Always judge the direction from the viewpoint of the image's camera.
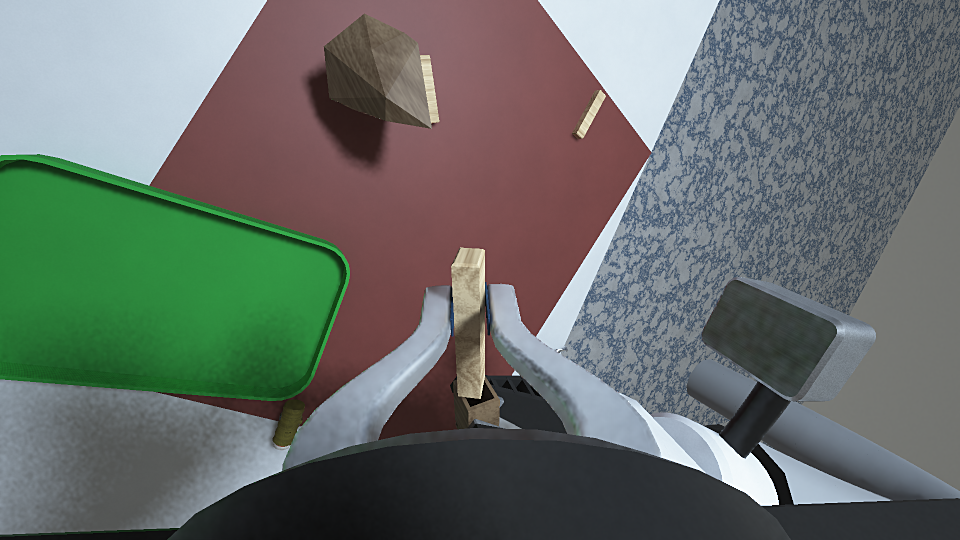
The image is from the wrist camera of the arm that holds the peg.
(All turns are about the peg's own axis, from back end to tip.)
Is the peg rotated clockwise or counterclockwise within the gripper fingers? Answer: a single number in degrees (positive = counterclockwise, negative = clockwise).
-11
